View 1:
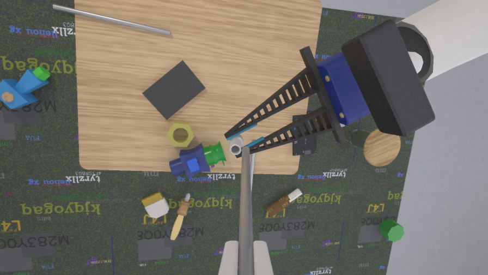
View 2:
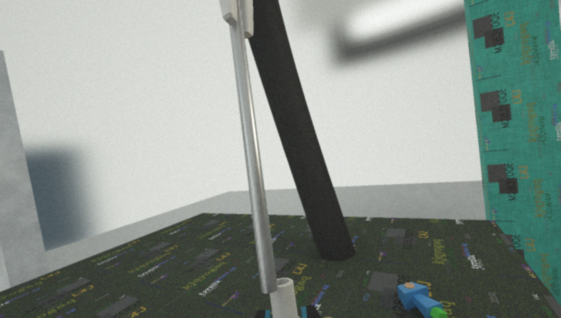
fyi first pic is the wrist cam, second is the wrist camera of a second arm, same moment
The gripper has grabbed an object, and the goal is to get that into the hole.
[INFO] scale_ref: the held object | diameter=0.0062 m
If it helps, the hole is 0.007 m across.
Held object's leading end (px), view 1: (245, 149)
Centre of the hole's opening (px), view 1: (235, 149)
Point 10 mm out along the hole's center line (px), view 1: (234, 154)
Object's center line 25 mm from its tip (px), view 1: (245, 162)
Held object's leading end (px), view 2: (269, 290)
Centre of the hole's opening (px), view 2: (280, 281)
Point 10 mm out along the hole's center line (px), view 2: (277, 255)
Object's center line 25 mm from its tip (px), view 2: (260, 220)
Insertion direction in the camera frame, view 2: [0.14, 0.98, -0.17]
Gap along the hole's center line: 0.2 mm
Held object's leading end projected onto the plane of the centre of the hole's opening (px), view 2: (269, 290)
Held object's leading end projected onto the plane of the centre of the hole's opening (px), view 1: (245, 149)
